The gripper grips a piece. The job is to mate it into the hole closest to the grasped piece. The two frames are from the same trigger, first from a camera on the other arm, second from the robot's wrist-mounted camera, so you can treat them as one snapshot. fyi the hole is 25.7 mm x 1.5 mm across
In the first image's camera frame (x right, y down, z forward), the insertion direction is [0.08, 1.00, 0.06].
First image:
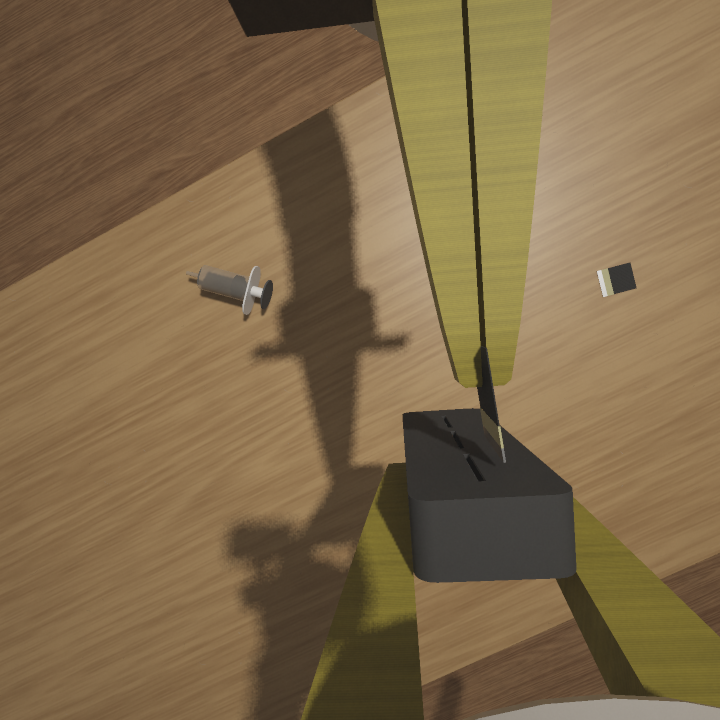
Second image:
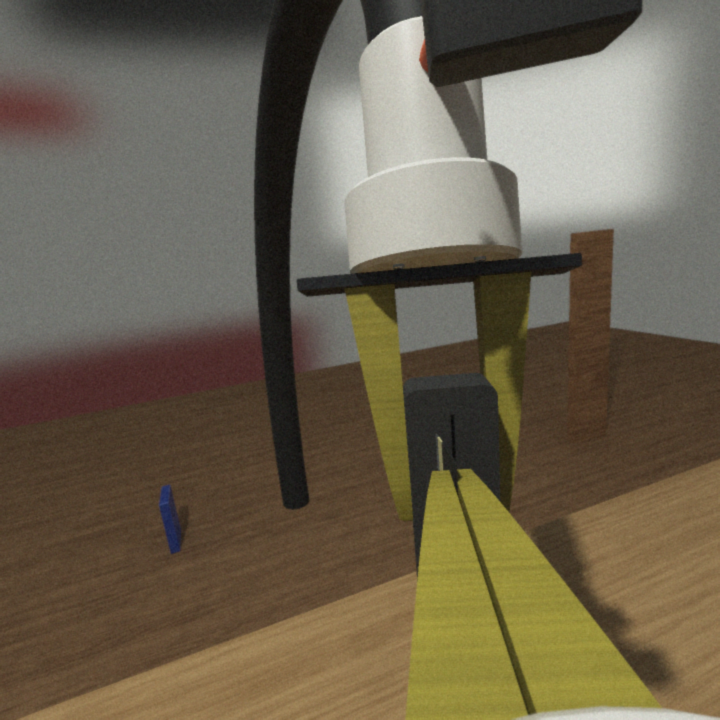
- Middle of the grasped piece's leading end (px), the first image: [494, 448]
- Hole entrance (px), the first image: [473, 466]
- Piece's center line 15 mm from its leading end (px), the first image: [486, 398]
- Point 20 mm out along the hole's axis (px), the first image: [468, 395]
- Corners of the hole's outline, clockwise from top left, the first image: [463, 454], [468, 453], [484, 480], [478, 480]
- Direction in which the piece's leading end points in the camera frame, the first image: [0.19, 0.98, 0.11]
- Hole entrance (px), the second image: [454, 443]
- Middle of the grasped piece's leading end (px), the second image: [438, 461]
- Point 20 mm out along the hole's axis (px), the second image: [462, 465]
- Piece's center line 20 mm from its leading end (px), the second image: [450, 482]
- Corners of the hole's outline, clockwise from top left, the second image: [450, 415], [454, 414], [457, 471], [453, 471]
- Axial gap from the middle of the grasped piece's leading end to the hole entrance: 3.0 mm
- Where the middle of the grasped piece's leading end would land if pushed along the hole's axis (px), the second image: [437, 458]
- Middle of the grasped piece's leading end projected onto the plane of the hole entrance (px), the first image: [495, 458]
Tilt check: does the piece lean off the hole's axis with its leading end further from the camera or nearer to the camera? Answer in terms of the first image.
Further
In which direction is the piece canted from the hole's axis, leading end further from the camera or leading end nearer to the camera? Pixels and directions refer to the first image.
Further
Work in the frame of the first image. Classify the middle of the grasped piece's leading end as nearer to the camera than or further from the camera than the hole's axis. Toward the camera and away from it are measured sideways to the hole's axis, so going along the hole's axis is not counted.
Further
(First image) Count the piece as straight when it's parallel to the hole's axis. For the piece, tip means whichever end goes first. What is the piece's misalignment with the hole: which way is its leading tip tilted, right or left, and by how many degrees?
Right, 6 degrees
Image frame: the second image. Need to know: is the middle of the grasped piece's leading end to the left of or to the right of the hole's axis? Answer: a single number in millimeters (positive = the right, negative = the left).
-8.7
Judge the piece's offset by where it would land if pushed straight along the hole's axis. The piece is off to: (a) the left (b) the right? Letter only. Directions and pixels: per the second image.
a
